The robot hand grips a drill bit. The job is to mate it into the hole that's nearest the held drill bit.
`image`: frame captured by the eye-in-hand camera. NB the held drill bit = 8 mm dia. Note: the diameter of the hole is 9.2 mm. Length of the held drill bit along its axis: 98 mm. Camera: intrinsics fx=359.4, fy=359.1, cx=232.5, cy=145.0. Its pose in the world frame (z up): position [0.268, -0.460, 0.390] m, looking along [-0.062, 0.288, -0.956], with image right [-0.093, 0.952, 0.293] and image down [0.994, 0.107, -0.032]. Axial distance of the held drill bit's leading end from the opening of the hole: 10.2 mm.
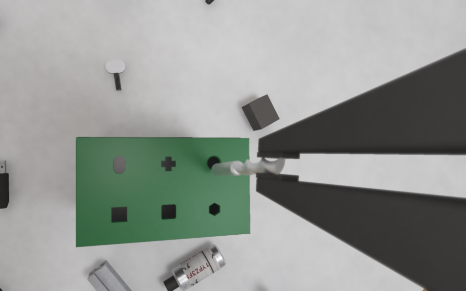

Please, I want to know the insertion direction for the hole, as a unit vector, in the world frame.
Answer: [0.00, 0.00, -1.00]

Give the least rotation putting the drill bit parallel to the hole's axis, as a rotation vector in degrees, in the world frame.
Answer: [0, 3, 0]

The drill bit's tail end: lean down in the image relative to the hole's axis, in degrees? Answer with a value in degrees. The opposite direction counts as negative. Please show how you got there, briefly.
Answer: Leading end at [217, 169]
50 mm back along its center line: [241, 167]
If it were straight, that would be at [240, 172]
The difference has a component of 4.9 px up in the image
At about 1.91 px/mm, that's 4.9 / 1.91 = 2.6 mm
Its tail end leans asin(2.6 / 50) = 3° that way, so its leading end points down in the image
So: -3

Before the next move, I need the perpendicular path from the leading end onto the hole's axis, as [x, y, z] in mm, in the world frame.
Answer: [-4.2, 0.2, 0.0]

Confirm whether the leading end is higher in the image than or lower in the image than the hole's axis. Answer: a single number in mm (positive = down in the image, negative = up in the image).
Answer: 4.2

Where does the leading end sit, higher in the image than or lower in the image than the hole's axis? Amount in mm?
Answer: lower, 4.2 mm

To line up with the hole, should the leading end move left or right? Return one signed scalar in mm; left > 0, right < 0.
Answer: -0.6

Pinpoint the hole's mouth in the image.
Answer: [214, 163]

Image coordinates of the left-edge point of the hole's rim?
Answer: [207, 163]

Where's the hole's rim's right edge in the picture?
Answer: [220, 163]

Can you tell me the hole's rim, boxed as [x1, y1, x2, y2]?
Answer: [207, 156, 220, 169]

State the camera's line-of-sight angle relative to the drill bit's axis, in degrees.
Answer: 15°

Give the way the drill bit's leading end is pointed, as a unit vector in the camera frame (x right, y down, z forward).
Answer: [-0.30, 0.08, 0.95]

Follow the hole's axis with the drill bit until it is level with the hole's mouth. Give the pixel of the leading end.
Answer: [213, 169]

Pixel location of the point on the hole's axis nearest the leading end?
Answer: [217, 163]
